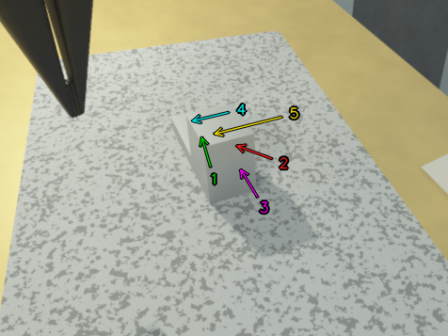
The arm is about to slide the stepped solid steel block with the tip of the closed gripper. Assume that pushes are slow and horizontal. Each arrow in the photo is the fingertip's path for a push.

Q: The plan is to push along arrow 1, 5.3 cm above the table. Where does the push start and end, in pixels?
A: From (210, 166) to (201, 137)

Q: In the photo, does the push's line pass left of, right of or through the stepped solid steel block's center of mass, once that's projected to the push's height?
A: Left of it

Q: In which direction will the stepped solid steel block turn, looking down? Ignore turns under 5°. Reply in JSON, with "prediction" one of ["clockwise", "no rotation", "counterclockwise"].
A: {"prediction": "clockwise"}
